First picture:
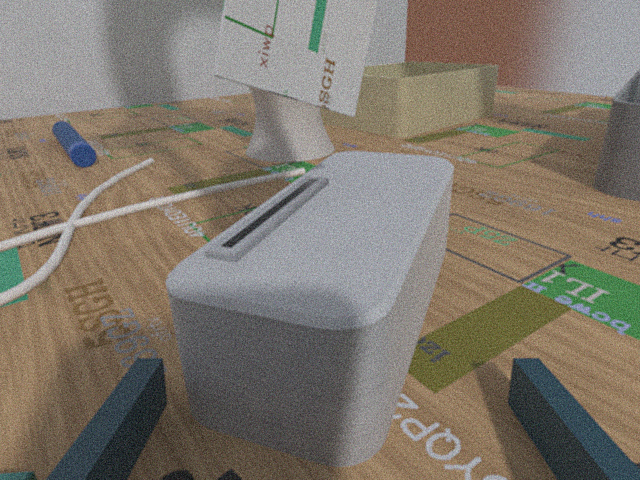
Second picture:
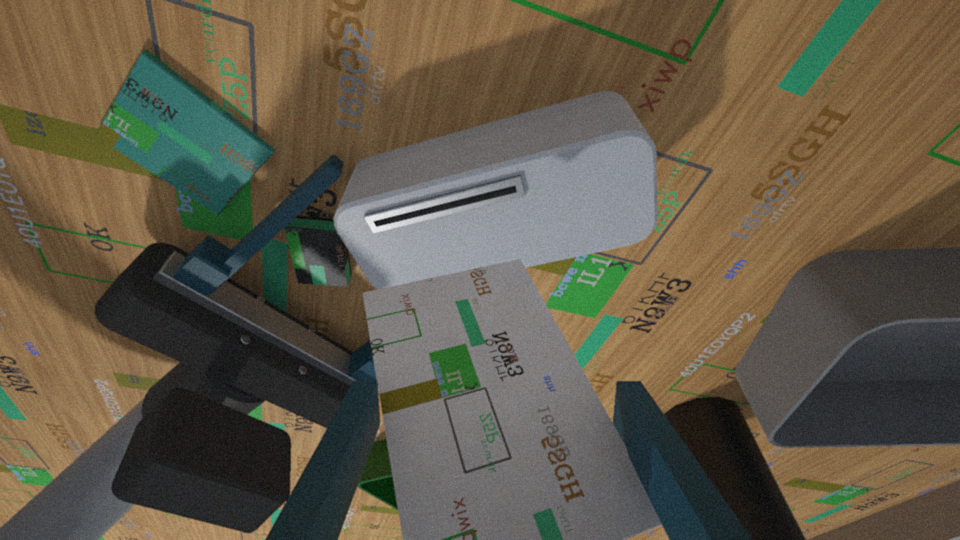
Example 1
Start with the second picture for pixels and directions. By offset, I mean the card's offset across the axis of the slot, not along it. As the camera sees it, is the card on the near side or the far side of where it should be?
the far side
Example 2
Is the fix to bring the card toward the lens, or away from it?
Toward the lens, 7.0 mm.
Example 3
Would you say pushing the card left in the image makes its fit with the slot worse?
No
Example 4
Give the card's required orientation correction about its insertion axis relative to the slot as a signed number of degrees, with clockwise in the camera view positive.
-16°
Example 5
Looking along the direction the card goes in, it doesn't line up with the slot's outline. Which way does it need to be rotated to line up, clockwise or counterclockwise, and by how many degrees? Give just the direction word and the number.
counterclockwise 16
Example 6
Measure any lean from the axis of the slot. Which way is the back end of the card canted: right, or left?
It's canted right.
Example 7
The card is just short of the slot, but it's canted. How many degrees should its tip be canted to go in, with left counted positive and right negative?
-18°
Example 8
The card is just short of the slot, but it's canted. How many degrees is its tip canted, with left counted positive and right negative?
+18°
